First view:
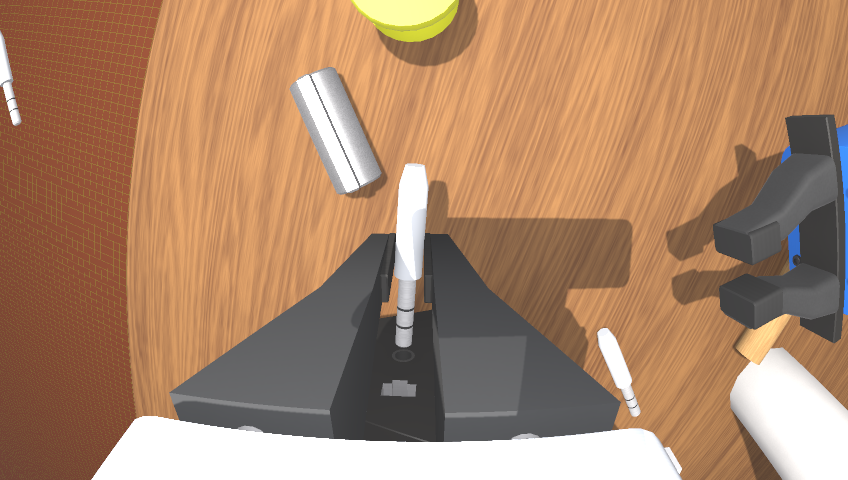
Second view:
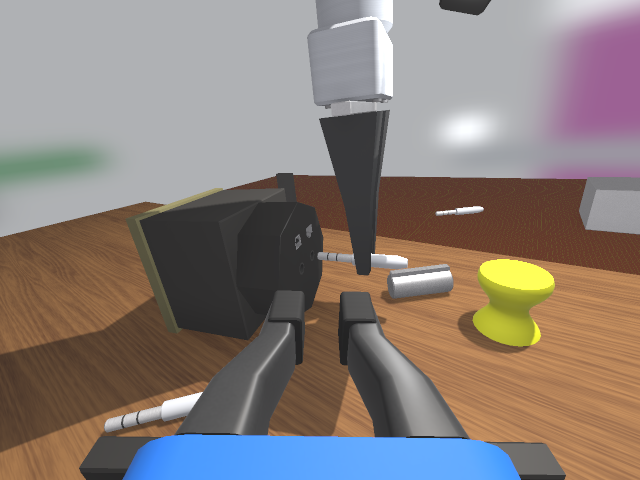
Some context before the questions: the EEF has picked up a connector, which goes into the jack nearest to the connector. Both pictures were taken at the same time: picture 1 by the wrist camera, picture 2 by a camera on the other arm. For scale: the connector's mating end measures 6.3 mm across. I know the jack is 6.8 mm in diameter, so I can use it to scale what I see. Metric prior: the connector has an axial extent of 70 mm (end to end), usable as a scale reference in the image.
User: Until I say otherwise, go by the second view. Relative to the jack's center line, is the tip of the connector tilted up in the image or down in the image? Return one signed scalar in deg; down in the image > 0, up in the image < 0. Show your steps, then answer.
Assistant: Tip at x=318, y=255
50 mm back along its center line: x=379, y=261
If it were straight, that would be at x=380, y=259
The difference has a component of 1.8 px down in the image
At about 1.33 px/mm, that's 1.8 / 1.33 = 1.4 mm
Its tail end leans asin(1.4 / 50) = 2° that way, so its tip points up in the image
Final answer: -2
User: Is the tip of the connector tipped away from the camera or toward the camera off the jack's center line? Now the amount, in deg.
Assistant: Away, 4°
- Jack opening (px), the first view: x=403, y=355
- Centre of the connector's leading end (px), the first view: x=403, y=344
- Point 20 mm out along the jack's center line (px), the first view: x=402, y=311
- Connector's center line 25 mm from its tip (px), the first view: x=407, y=287
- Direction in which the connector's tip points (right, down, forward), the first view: [-0.07, 0.94, 0.33]
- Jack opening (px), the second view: x=312, y=255
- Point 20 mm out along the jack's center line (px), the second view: x=335, y=256
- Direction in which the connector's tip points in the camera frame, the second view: [-0.92, -0.06, 0.39]
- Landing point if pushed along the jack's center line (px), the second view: x=312, y=255
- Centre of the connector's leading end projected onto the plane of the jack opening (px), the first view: x=403, y=355
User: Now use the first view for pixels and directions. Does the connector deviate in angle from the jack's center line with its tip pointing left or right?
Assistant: Left
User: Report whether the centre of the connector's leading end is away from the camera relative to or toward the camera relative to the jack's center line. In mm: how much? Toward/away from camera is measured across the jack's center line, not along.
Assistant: Toward, 0.1 mm
